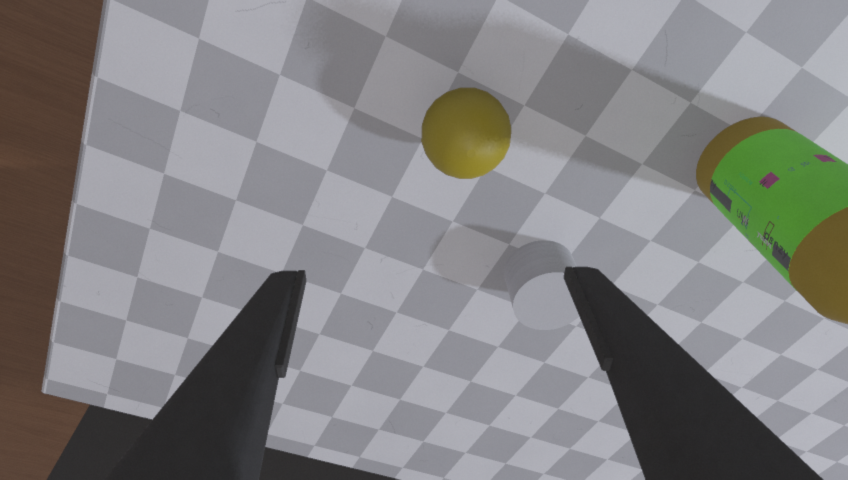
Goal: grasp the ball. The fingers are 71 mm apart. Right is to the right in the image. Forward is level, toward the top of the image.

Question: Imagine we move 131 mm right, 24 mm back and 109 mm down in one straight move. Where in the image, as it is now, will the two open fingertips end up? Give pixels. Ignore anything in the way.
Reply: (622, 165) and (767, 164)

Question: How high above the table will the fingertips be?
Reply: 10 mm

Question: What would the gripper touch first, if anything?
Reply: The bottle

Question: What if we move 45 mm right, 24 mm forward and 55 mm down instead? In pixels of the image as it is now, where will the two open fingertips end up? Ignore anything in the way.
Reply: (456, 112) and (664, 112)

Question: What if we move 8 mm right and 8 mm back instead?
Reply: (337, 296) and (586, 293)
